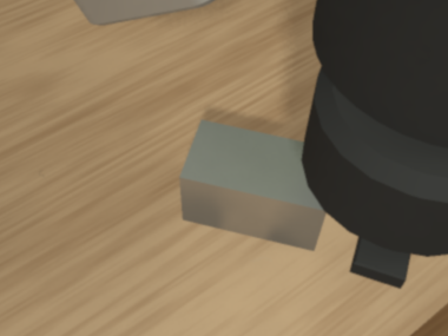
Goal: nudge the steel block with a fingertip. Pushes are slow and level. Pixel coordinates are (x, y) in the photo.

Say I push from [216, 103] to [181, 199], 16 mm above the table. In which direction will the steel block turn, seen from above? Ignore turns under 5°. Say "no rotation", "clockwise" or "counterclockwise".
counterclockwise
